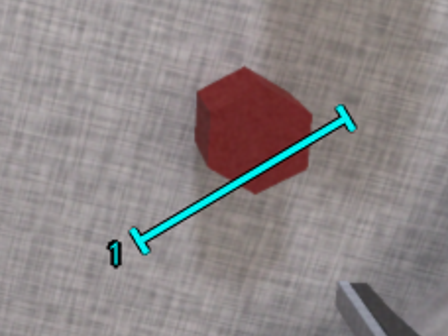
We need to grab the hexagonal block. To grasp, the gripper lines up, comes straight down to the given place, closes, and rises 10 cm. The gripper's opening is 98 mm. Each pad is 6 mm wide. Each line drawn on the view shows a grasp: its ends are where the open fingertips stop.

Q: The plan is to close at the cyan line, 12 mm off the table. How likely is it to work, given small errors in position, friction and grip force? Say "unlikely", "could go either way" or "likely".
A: unlikely
